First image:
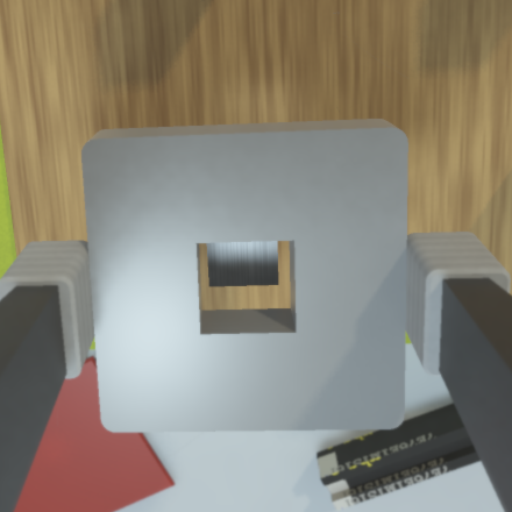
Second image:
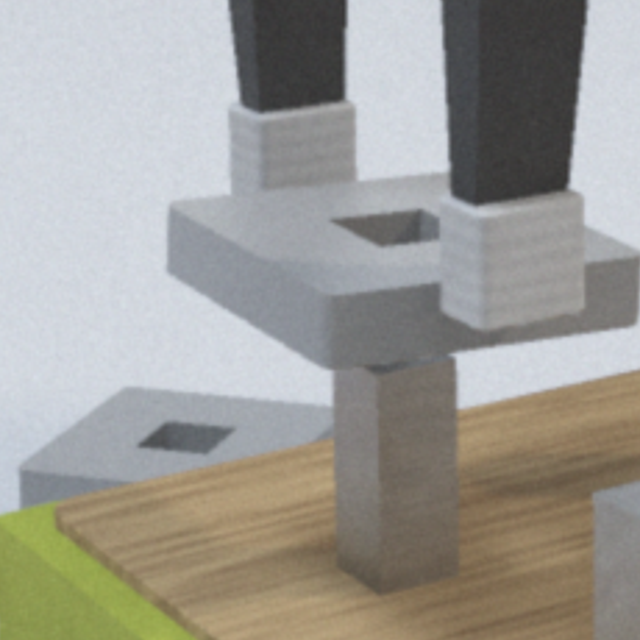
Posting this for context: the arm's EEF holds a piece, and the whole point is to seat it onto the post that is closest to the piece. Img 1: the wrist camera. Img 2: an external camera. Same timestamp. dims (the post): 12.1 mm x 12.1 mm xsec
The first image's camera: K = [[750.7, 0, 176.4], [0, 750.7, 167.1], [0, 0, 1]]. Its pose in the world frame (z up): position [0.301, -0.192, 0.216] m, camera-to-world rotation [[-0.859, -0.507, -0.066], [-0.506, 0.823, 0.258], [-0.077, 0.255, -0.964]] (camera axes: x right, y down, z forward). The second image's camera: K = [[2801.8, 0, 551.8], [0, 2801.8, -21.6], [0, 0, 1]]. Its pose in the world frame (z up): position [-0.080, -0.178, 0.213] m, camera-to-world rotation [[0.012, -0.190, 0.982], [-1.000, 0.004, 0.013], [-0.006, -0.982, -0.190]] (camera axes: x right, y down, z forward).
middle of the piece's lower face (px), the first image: (244, 267)
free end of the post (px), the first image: (242, 253)
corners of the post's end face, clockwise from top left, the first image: (205, 221), (276, 218), (278, 285), (209, 286)
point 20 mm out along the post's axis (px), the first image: (243, 303)
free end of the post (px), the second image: (394, 354)
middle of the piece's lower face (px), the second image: (398, 297)
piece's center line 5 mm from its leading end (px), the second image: (400, 261)
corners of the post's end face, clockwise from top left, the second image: (331, 350), (410, 334), (456, 357), (377, 375)
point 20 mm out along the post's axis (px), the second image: (391, 208)
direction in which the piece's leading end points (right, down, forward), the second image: [-0.05, 0.98, 0.18]
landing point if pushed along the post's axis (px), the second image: (399, 353)
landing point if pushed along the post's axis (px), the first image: (244, 249)
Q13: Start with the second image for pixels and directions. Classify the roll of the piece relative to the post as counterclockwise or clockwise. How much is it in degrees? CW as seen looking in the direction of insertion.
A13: clockwise, 1 degree
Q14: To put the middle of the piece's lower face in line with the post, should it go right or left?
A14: left
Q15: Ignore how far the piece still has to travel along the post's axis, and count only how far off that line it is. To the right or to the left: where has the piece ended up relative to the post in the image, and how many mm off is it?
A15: To the right, 1 mm
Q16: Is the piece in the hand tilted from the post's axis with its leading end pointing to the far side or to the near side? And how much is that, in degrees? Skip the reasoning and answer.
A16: near side, 1 degree
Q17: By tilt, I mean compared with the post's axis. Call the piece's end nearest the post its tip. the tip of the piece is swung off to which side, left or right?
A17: left
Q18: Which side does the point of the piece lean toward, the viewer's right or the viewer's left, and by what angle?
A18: The viewer's left, 3°
